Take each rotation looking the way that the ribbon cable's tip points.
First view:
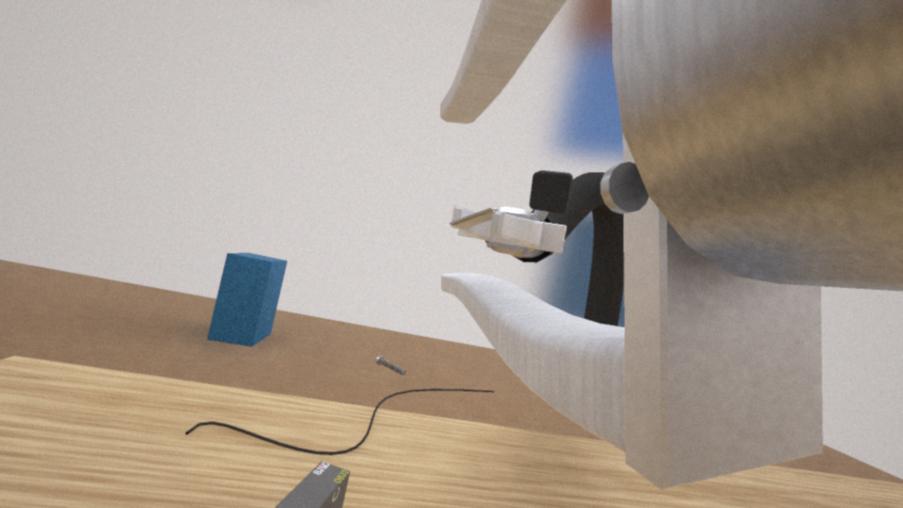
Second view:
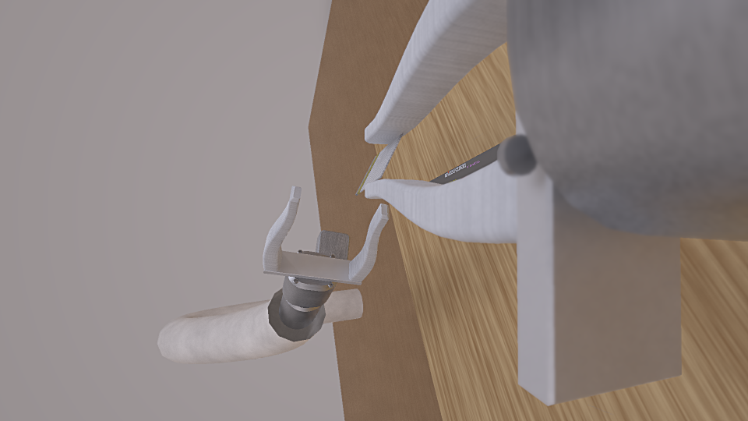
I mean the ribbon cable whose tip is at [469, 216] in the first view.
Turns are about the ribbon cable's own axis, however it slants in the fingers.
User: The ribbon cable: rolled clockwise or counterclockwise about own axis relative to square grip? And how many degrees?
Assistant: 29 deg clockwise
